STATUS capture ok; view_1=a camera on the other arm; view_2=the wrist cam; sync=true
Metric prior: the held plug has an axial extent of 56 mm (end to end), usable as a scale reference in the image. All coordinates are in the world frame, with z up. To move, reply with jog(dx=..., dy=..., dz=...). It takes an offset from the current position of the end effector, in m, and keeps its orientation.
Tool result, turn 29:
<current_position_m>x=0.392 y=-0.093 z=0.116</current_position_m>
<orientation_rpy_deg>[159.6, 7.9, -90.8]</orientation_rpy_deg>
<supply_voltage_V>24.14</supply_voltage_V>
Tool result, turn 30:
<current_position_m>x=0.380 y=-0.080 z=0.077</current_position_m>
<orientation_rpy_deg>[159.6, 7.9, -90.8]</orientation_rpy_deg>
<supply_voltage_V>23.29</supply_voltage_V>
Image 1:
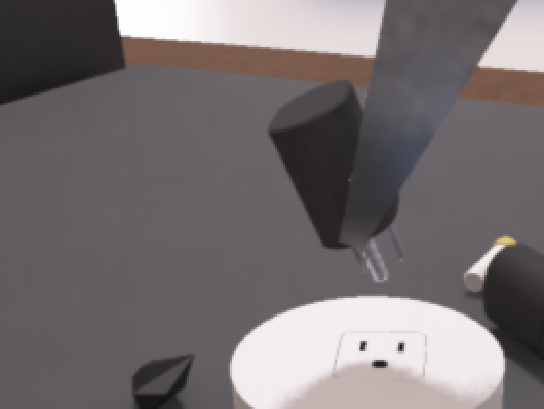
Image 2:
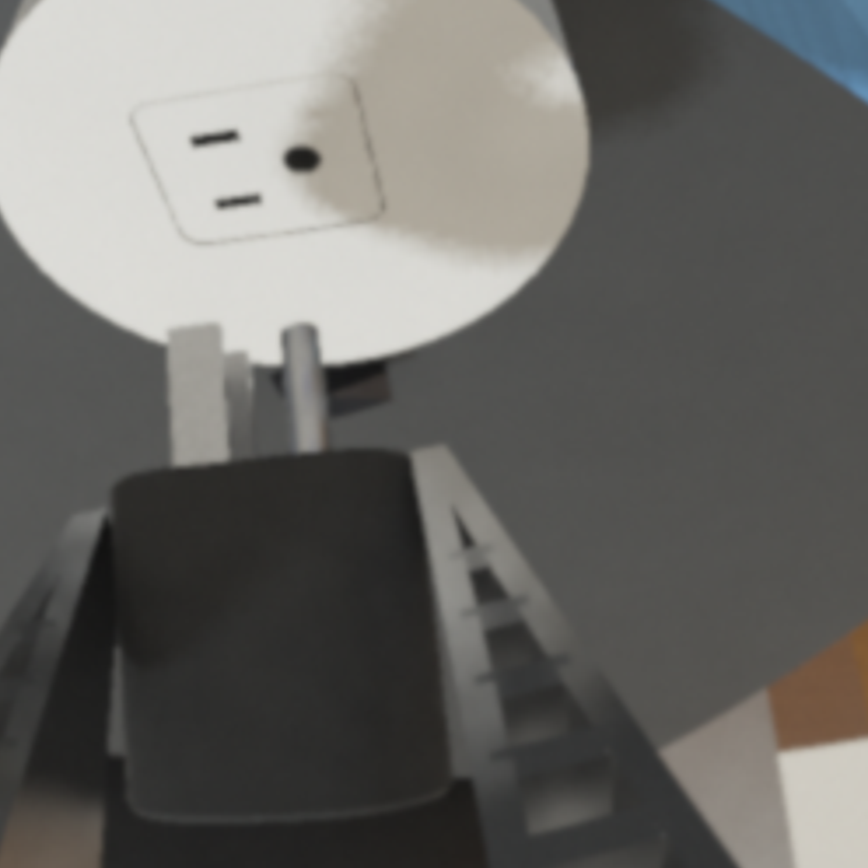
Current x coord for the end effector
0.380 m

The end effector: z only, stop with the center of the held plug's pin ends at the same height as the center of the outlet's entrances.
jog(dx=0.000, dy=0.000, dz=-0.031)

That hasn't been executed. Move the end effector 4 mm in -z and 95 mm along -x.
jog(dx=-0.095, dy=0.000, dz=-0.004)

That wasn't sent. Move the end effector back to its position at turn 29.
jog(dx=0.012, dy=-0.013, dz=0.039)
